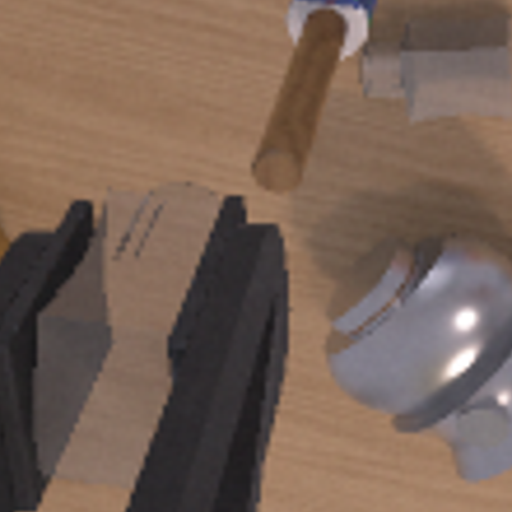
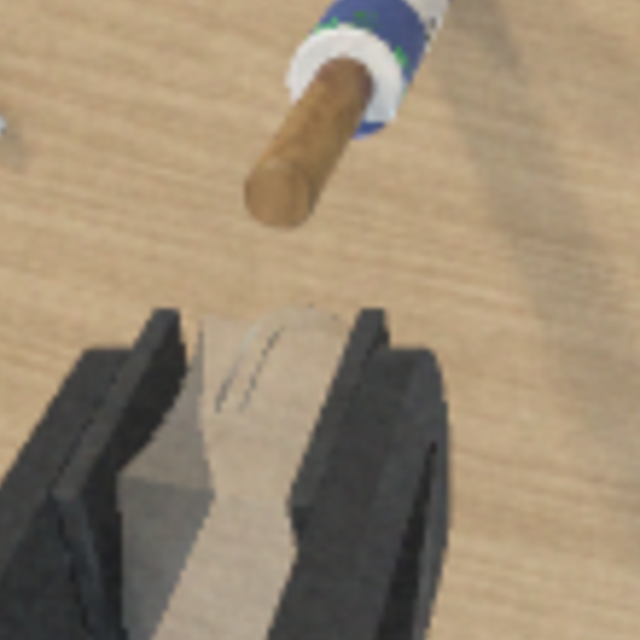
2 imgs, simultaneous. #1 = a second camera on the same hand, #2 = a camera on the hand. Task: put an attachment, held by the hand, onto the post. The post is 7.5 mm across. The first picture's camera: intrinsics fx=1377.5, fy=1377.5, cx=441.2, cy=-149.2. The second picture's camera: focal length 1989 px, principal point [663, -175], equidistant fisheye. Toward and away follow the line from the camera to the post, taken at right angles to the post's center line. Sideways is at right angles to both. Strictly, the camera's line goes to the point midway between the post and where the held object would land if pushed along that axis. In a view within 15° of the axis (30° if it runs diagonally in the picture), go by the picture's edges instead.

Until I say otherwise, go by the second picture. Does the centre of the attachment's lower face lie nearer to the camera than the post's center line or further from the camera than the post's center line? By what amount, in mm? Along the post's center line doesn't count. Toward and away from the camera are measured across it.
further, 4.2 mm

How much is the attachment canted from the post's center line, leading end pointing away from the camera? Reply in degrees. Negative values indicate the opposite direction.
-8
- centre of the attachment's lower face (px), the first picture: [184, 224]
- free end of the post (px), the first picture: [276, 173]
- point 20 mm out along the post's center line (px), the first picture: [244, 268]
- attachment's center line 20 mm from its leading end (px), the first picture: [143, 319]
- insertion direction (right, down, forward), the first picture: [0.10, -0.40, 0.91]
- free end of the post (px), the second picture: [278, 197]
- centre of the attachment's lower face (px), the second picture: [307, 362]
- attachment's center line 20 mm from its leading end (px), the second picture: [257, 486]
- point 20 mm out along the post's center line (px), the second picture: [236, 268]
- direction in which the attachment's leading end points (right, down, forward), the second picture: [0.05, -0.28, 0.96]
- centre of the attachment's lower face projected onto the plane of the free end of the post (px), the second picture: [346, 275]
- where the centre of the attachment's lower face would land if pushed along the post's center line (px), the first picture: [226, 123]

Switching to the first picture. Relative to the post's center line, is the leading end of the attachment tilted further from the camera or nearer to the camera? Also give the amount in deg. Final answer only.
further, 8°

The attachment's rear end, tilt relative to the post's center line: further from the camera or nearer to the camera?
nearer
